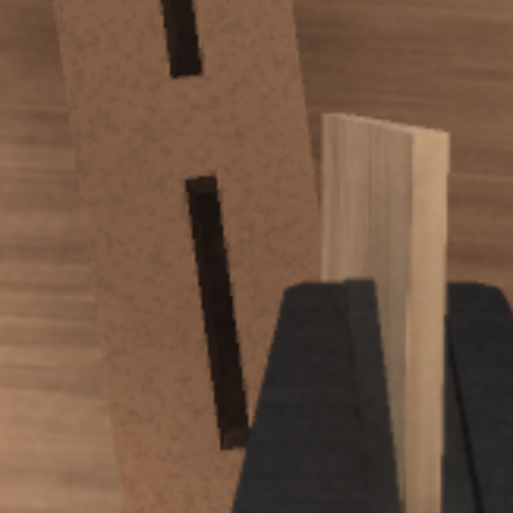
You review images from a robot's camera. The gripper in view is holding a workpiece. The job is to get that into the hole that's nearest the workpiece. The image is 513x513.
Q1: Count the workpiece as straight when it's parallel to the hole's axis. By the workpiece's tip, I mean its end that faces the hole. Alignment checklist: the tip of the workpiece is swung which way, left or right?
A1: left
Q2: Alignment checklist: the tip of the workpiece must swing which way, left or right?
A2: right
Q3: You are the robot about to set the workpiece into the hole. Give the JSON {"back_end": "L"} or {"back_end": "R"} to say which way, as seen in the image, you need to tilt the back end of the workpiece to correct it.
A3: {"back_end": "L"}
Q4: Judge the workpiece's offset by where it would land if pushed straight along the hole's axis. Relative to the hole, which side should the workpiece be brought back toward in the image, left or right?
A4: Left
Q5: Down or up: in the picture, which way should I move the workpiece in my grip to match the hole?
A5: down
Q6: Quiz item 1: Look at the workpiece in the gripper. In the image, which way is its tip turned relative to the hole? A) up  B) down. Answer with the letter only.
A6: A
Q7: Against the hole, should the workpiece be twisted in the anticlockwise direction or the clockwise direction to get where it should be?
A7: anticlockwise
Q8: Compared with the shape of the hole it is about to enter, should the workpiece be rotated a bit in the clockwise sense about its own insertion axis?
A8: No
